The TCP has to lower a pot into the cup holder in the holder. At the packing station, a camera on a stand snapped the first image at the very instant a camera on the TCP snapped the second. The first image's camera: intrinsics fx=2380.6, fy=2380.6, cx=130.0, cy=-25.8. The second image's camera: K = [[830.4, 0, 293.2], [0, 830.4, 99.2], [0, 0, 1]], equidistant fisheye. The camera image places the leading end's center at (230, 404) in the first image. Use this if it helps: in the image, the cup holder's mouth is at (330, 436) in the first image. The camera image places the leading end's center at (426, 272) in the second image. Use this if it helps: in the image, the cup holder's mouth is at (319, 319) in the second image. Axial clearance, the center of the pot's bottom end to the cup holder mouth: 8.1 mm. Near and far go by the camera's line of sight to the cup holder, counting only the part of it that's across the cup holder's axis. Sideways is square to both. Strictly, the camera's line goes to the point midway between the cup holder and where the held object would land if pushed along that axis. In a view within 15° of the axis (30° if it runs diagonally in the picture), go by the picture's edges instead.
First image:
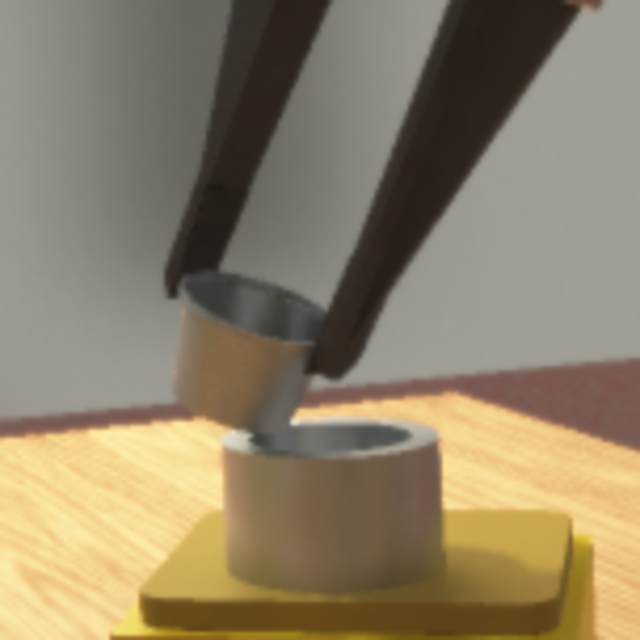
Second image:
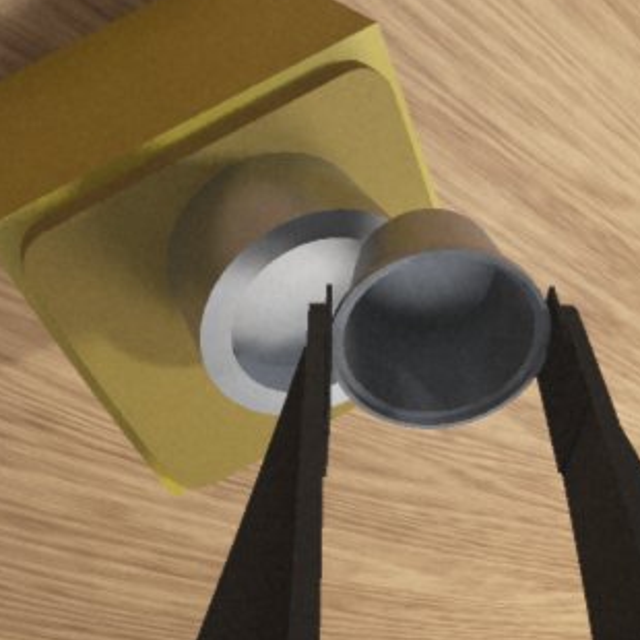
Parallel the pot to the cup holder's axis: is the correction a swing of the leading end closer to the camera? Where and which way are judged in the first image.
Yes
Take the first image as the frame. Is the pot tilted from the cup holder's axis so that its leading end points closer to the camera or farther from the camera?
Farther
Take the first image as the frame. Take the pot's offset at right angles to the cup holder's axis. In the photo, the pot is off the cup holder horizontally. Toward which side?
The left side
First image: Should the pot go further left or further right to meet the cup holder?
right
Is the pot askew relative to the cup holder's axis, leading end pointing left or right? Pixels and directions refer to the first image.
Left
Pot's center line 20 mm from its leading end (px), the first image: (256, 326)
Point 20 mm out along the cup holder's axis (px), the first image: (326, 349)
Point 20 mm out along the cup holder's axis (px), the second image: (360, 376)
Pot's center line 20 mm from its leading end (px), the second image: (438, 330)
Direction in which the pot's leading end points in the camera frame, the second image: [0.04, -0.34, 0.94]
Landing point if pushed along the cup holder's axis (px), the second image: (407, 253)
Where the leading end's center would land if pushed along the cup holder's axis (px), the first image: (232, 439)
